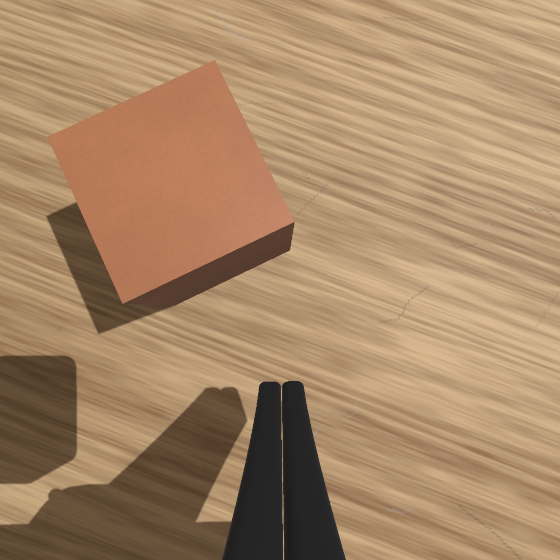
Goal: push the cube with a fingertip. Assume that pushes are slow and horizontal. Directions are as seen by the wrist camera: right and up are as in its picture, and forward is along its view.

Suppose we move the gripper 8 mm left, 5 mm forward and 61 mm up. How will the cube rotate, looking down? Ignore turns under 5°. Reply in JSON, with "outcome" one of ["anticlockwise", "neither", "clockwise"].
{"outcome": "anticlockwise"}

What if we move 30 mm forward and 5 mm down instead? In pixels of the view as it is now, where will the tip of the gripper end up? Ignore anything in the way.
(281, 391)

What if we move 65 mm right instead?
(514, 403)

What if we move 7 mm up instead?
(281, 376)
